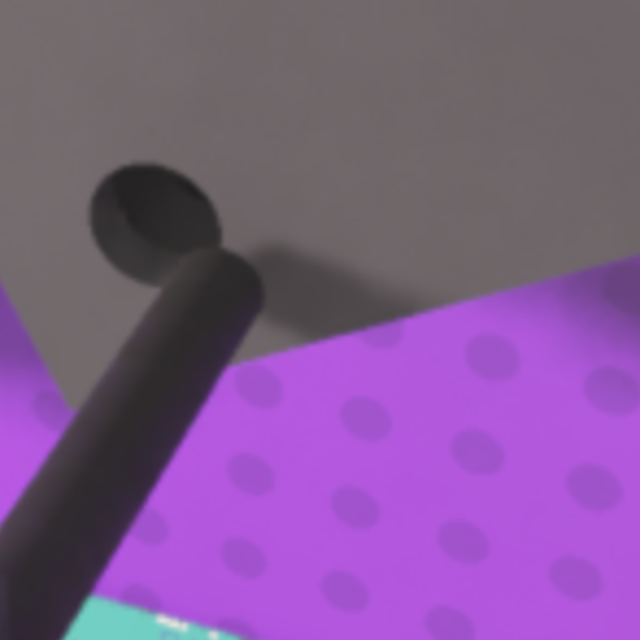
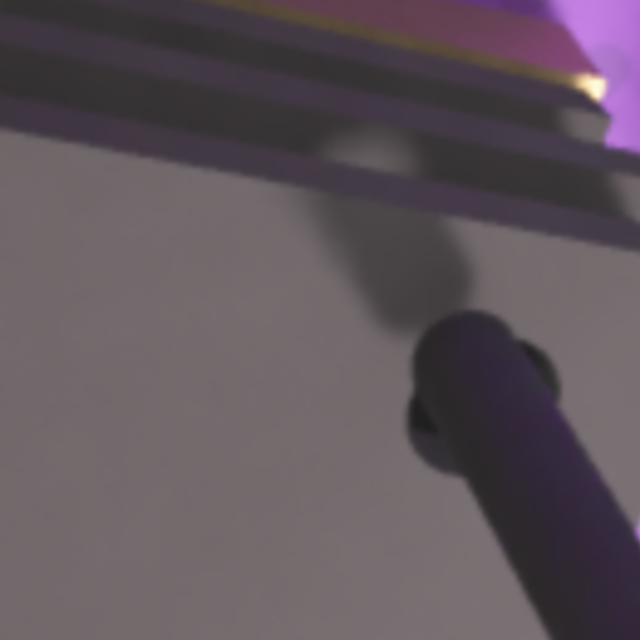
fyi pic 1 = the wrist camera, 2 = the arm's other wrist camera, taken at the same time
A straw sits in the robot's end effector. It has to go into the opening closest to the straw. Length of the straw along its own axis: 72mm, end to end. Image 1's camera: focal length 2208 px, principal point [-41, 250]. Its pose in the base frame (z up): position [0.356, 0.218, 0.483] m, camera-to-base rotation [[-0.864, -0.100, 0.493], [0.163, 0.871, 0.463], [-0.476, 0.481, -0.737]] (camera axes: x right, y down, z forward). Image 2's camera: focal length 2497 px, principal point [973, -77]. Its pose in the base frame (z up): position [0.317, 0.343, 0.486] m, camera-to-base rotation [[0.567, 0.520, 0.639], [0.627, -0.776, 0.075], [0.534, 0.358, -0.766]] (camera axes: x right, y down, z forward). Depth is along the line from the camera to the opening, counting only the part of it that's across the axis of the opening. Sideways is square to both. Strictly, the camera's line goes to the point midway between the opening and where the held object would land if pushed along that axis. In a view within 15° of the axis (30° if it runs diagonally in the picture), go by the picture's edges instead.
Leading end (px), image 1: [218, 289]
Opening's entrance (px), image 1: [154, 226]
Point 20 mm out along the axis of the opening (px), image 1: [69, 341]
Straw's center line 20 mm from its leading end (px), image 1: [140, 411]
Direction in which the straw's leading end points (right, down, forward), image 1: [0.39, -0.45, 0.80]
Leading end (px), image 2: [463, 359]
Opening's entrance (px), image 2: [484, 406]
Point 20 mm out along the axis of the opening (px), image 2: [571, 551]
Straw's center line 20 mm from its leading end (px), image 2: [548, 506]
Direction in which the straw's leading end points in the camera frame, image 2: [-0.45, -0.34, 0.83]
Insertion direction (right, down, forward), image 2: [-0.46, -0.34, 0.82]
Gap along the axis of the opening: 4.2 mm
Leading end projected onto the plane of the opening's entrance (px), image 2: [447, 331]
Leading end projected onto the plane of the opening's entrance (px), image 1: [234, 265]

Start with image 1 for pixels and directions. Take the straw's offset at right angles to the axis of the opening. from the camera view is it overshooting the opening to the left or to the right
to the right

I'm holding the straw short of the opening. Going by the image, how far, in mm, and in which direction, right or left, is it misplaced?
7.4 mm, right

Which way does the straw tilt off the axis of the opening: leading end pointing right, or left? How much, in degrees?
0°

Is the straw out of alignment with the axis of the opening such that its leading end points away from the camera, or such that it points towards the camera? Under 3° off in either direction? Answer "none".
none

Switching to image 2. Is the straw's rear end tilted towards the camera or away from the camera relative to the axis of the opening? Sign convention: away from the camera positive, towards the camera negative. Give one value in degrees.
0
